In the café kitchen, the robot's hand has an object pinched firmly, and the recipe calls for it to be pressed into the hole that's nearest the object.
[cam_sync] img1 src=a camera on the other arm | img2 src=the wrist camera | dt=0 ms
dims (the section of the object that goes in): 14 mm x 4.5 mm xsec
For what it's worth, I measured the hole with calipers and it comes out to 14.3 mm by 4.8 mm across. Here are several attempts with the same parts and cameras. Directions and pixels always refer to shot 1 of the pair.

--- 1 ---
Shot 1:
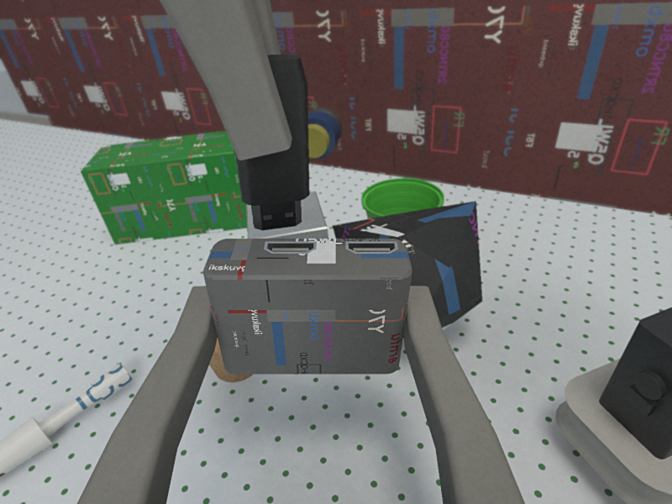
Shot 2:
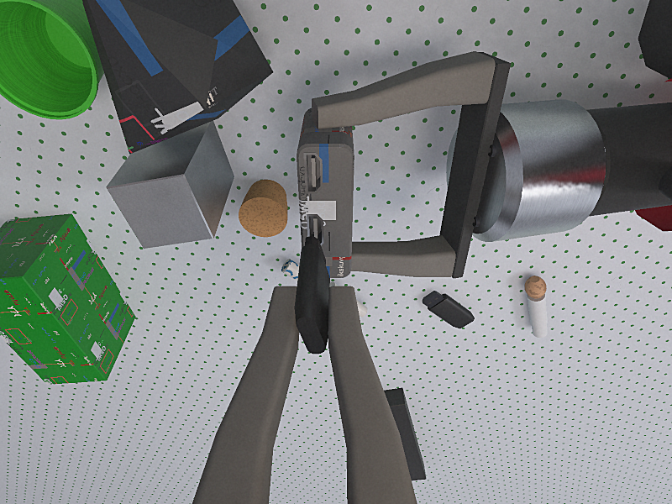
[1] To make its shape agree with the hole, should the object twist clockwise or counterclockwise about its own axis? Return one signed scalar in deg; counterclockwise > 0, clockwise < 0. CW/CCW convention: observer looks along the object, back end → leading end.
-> -15
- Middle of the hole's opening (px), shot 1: (290,247)
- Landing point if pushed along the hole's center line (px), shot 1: (280,248)

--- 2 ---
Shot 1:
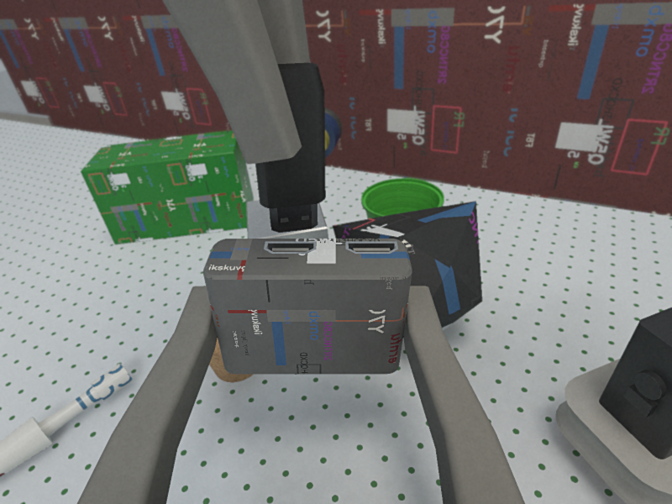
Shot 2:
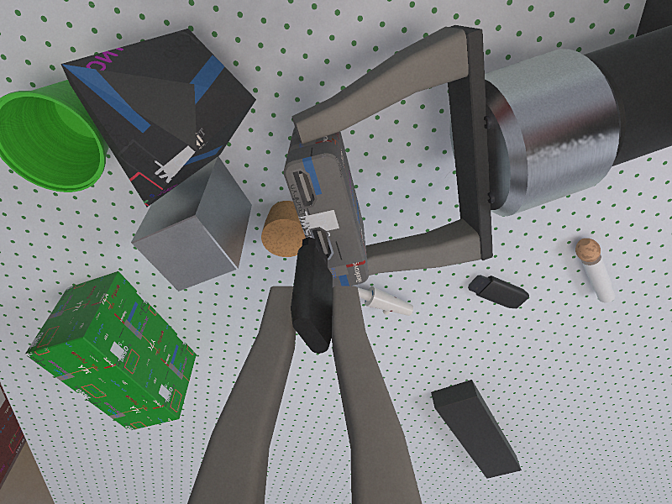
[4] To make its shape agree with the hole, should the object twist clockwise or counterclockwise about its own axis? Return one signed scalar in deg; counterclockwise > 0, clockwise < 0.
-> -12
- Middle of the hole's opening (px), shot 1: (290,247)
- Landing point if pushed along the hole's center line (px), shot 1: (295,244)
